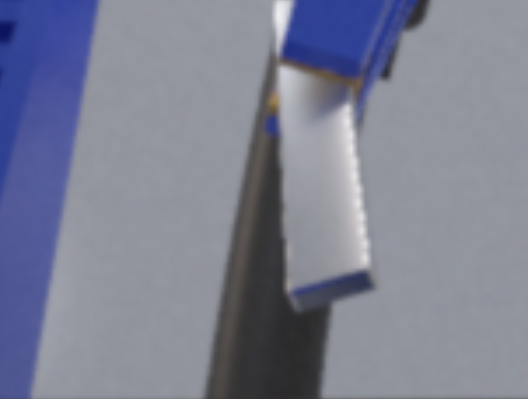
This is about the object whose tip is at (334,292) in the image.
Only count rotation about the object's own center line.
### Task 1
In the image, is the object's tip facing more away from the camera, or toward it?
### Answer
toward

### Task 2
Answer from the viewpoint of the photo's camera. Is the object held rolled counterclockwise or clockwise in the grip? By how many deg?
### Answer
counterclockwise, 27°

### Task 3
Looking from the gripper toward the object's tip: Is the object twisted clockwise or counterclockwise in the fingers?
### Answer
clockwise

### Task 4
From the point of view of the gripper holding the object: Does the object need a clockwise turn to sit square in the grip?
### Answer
no
